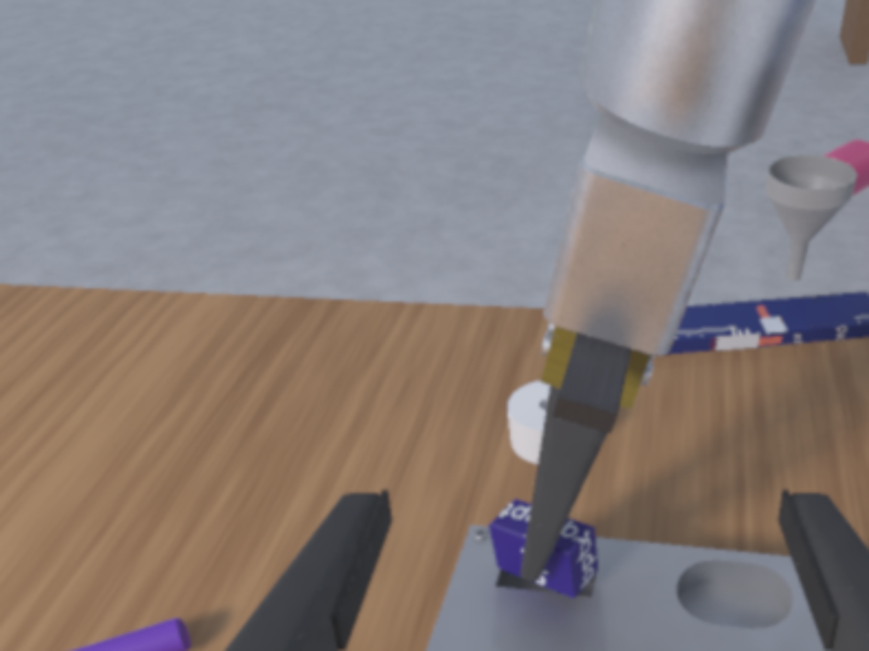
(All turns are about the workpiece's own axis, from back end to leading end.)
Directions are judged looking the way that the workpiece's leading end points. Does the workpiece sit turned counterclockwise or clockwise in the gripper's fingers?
clockwise
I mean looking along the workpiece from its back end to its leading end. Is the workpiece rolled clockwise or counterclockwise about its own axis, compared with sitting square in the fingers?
clockwise
